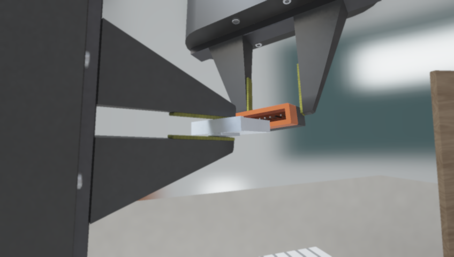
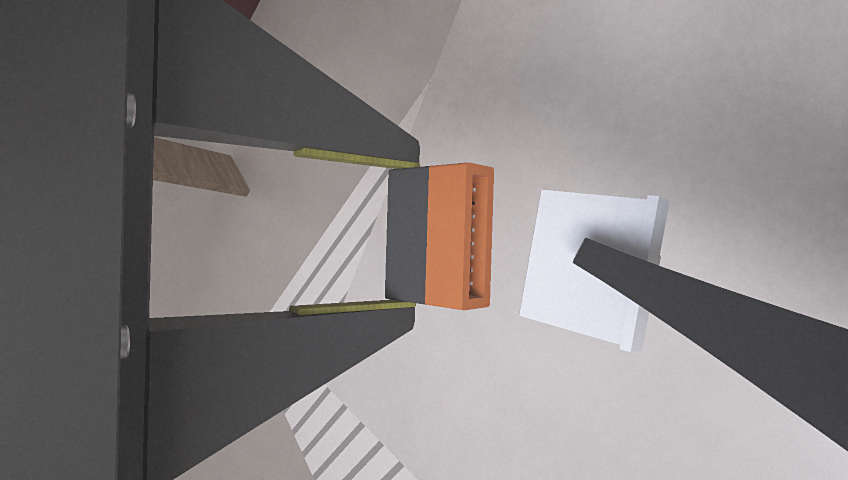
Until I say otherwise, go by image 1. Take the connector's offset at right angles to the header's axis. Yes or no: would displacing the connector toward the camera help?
Yes
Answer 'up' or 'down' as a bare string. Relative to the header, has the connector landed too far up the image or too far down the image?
down
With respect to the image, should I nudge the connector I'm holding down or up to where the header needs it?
up
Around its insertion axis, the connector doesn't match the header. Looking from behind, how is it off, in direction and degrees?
Clockwise by 4°
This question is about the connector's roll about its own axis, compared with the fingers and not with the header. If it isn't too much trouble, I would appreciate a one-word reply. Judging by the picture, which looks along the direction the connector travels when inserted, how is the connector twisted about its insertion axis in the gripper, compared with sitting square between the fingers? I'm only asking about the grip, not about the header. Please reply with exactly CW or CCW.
CCW
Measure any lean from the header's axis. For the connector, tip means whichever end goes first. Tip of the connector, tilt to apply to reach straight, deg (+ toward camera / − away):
-7°
